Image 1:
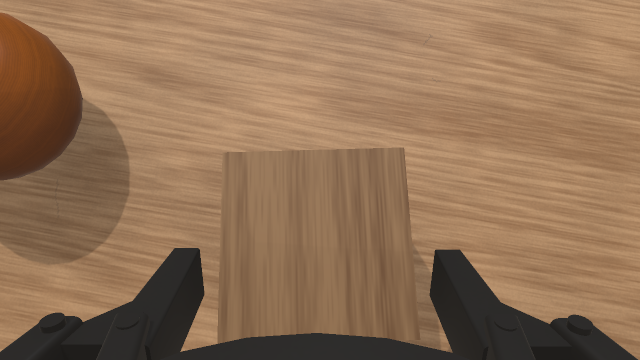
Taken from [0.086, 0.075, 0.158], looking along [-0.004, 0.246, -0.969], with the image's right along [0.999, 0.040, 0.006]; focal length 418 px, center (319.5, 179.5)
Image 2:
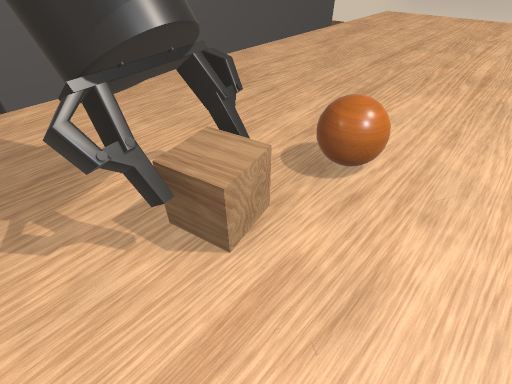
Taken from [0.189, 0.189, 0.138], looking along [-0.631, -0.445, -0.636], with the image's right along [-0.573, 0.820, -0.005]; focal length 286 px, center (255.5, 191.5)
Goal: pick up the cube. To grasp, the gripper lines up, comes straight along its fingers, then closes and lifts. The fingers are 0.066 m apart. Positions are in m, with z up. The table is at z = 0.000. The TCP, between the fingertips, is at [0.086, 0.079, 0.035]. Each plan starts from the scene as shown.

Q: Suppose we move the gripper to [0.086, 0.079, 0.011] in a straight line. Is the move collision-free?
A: Yes.

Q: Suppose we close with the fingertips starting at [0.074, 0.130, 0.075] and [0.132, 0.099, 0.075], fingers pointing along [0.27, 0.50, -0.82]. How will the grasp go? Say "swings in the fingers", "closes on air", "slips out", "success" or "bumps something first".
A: closes on air

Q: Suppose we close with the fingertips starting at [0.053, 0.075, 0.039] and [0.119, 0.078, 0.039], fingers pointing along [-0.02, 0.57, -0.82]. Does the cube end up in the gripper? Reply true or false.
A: true

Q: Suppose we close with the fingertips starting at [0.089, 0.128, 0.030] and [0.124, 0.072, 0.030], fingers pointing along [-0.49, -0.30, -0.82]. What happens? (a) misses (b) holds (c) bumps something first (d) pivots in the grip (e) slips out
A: e

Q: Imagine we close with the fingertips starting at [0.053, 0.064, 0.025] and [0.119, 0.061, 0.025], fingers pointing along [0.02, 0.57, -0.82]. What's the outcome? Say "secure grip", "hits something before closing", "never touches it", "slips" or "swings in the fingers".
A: secure grip

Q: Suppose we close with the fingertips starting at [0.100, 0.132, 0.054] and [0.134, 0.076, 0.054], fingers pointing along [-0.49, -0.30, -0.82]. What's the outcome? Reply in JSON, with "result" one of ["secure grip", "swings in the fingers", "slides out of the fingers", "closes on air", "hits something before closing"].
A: {"result": "closes on air"}

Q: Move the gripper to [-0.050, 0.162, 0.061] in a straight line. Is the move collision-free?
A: No.

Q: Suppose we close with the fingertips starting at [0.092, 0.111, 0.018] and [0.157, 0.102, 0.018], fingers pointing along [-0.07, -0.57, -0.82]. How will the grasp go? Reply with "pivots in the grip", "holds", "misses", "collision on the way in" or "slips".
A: collision on the way in

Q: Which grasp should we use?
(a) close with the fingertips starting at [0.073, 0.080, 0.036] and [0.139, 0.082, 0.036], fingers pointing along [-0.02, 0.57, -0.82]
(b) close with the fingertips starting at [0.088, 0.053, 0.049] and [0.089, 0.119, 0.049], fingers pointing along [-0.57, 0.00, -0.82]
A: (b)

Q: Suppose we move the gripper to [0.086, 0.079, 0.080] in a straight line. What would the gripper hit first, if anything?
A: Nothing
